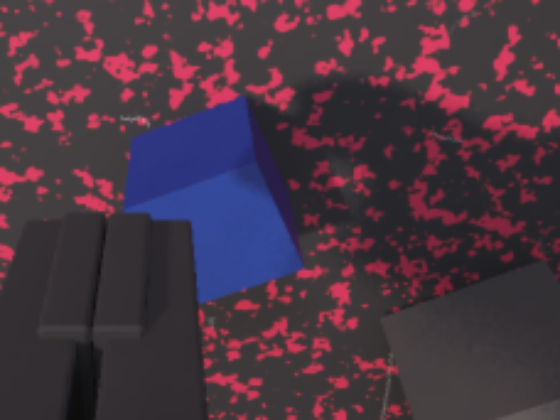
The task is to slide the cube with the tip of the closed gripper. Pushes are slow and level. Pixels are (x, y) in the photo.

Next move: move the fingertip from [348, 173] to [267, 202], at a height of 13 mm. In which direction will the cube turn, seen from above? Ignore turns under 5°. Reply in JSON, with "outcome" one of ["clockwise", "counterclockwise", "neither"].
{"outcome": "clockwise"}
